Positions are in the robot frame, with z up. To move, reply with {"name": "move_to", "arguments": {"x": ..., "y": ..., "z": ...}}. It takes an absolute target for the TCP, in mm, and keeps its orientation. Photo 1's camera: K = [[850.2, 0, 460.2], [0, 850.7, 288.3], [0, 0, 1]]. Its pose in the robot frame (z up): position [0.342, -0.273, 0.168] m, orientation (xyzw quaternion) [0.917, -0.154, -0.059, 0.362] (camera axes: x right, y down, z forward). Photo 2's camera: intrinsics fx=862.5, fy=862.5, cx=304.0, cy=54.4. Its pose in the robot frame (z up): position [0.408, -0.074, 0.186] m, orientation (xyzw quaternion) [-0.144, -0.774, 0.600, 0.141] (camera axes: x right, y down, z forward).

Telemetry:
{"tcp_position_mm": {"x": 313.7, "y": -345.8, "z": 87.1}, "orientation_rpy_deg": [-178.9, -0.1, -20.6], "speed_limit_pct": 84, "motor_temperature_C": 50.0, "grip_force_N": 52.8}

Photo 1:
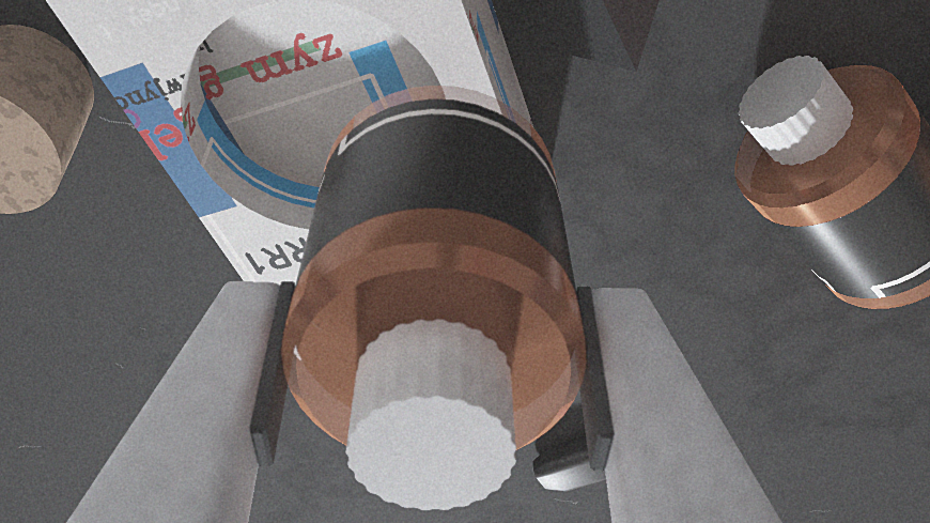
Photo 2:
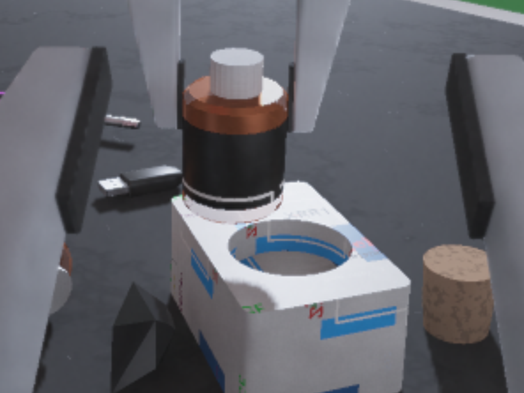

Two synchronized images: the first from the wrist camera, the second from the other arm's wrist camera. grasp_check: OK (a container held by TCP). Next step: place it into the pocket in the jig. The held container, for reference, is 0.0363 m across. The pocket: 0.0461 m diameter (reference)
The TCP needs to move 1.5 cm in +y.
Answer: {"name": "move_to", "arguments": {"x": 313.7, "y": -330.8, "z": 87.1}}
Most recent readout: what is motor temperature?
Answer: 50.0 C
